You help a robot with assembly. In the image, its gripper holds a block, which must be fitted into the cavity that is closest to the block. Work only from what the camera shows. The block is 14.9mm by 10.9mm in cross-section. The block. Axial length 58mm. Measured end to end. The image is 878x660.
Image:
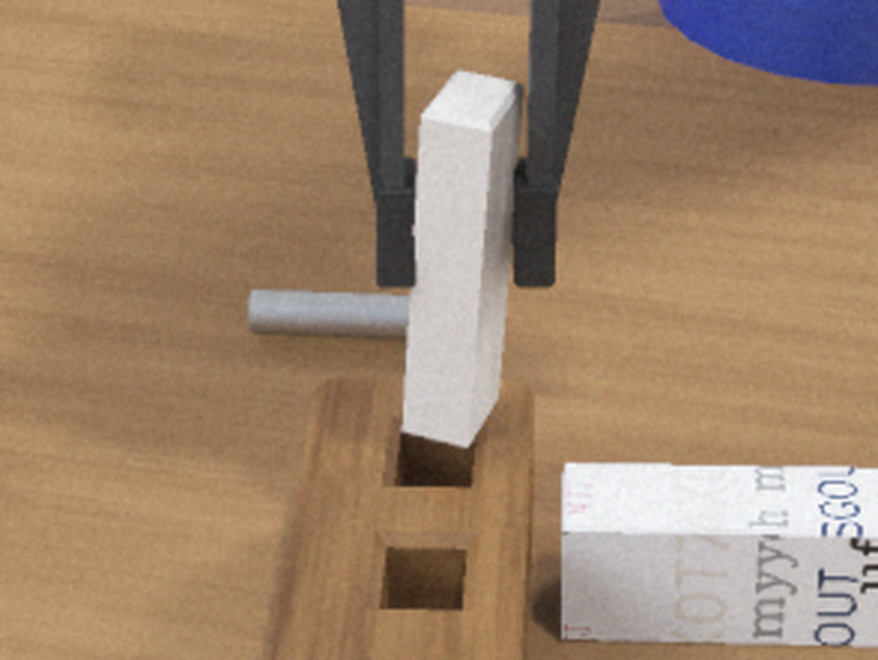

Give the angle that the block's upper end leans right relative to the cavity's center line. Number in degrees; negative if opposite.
4
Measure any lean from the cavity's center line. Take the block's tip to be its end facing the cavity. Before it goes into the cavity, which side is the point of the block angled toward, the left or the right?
It's angled toward the left.
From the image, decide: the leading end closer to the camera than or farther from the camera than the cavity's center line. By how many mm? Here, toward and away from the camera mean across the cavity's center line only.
farther, 0.5 mm
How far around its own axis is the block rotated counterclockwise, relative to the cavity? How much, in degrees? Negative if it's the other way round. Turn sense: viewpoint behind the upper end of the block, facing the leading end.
-16
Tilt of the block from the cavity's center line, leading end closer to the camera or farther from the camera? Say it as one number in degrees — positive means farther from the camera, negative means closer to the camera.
2
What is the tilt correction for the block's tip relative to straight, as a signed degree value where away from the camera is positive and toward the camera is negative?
-2°
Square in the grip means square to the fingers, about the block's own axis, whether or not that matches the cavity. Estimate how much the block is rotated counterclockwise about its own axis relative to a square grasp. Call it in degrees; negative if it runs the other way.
-20
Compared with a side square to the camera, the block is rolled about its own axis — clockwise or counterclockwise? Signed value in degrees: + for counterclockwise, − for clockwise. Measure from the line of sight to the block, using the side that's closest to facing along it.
-17
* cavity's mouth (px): x=435, y=451
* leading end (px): x=450, y=418
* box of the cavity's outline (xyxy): [393, 423, 476, 481]
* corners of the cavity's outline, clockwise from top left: x=400, y=423, x=476, y=424, x=471, y=481, x=393, y=479
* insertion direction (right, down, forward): [0.06, 0.83, 0.56]
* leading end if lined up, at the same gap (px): x=434, y=421
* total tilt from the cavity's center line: 4°
